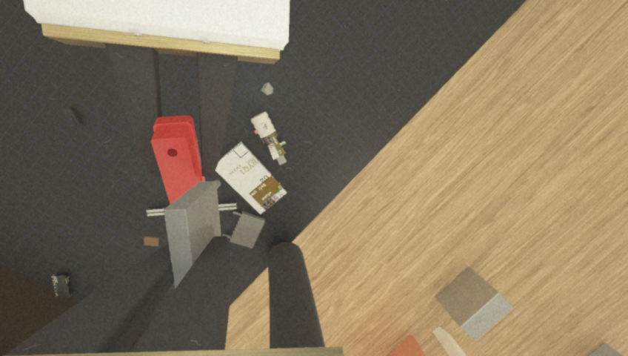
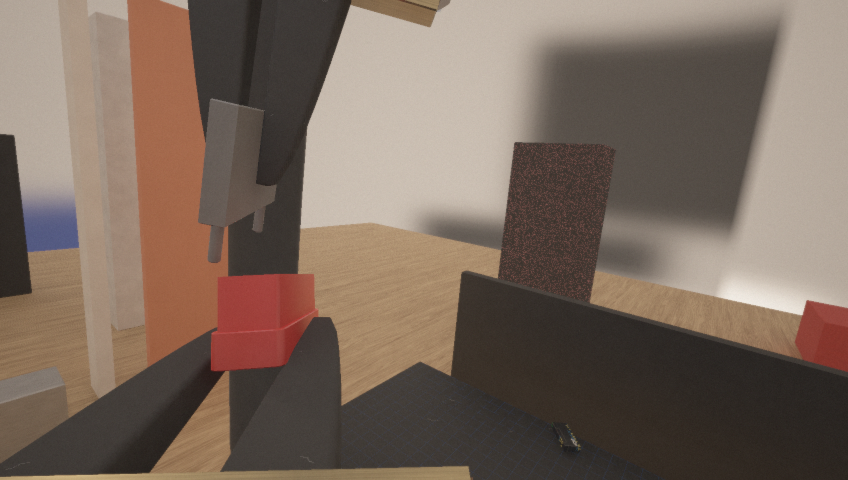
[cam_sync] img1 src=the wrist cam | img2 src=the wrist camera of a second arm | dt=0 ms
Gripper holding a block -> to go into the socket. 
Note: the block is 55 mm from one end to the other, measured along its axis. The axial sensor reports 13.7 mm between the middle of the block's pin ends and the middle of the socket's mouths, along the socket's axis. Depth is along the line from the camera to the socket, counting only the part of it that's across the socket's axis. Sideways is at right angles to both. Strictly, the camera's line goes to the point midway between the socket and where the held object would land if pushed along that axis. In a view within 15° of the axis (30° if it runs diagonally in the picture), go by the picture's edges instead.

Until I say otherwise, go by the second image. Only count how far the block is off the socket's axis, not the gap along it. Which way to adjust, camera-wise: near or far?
Near.
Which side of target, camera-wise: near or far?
Far.
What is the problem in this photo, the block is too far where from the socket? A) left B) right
A
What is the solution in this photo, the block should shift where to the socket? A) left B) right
B
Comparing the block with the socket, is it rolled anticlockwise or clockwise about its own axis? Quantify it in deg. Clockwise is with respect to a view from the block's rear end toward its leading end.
0°
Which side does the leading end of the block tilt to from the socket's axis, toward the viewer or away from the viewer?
away
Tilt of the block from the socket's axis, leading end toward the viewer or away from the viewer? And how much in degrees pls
24° away
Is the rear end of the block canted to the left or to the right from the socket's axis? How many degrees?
7° right
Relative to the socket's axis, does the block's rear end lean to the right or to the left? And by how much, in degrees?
7° right
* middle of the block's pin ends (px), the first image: (220, 219)
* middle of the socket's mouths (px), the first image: (181, 186)
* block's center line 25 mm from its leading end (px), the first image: (206, 239)
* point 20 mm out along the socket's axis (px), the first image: (177, 208)
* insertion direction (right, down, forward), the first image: [-0.27, -0.56, 0.78]
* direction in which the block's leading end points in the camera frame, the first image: [-0.03, -0.25, 0.97]
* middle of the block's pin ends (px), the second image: (238, 244)
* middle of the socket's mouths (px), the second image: (276, 275)
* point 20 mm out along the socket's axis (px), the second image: (275, 221)
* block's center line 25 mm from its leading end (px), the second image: (246, 185)
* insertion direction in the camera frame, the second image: [0.05, 0.99, -0.09]
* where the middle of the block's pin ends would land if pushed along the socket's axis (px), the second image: (238, 277)
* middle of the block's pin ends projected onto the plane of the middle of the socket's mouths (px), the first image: (220, 204)
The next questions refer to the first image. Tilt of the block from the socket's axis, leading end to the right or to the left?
right
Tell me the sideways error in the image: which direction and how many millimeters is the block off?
Right, 22.9 mm
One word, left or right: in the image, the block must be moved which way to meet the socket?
left
